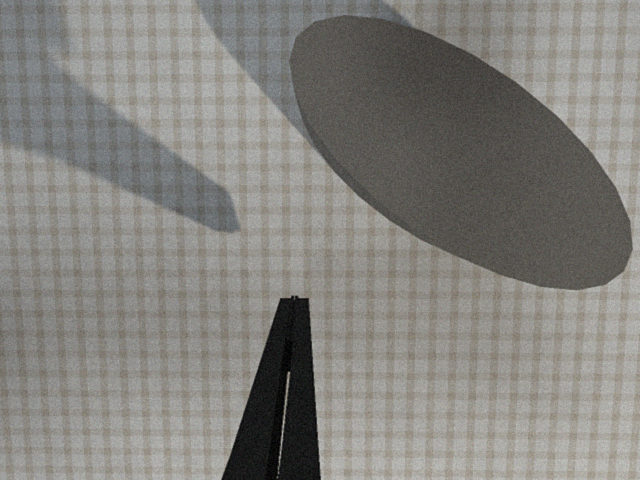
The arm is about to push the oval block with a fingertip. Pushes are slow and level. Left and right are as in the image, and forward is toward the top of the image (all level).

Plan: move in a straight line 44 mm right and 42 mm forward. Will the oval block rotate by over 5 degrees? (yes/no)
no

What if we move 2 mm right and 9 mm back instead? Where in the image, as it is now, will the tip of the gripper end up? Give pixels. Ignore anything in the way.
[300, 335]

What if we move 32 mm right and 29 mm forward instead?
[395, 220]

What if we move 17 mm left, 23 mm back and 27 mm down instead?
[259, 348]
